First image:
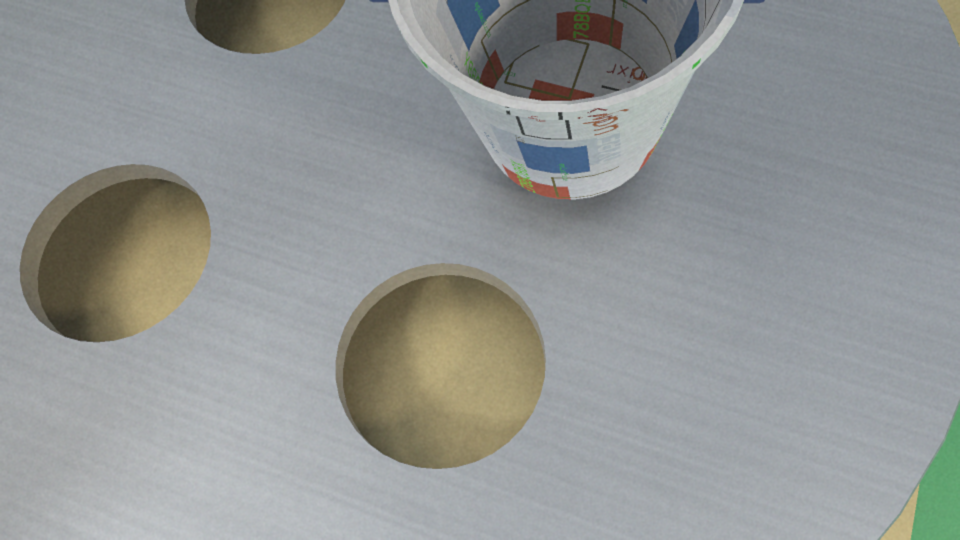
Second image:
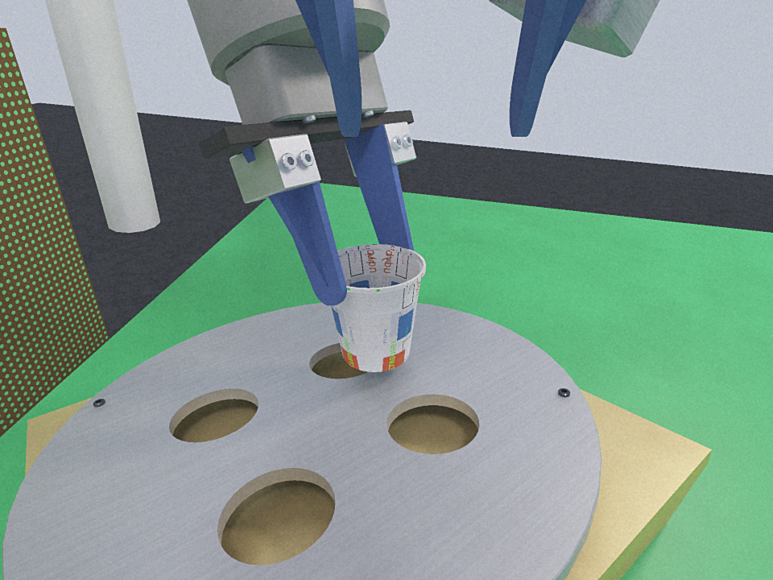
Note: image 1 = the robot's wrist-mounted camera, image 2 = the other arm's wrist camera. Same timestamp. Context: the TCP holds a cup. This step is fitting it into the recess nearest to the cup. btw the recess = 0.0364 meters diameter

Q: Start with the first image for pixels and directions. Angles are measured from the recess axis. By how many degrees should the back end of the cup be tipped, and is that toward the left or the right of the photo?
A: 3.5°, toward the right.
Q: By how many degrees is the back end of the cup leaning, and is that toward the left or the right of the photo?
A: 3.5°, toward the left.
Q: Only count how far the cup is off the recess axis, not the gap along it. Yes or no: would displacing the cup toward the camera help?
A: No
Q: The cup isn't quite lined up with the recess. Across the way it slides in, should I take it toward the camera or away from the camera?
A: away
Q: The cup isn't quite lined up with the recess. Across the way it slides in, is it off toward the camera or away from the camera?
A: toward
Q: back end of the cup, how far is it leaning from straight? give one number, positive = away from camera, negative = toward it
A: -6.2°
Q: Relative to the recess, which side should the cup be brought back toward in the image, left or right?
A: Left
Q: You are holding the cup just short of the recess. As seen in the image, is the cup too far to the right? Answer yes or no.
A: Yes
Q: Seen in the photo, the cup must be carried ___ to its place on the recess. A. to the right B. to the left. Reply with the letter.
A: B
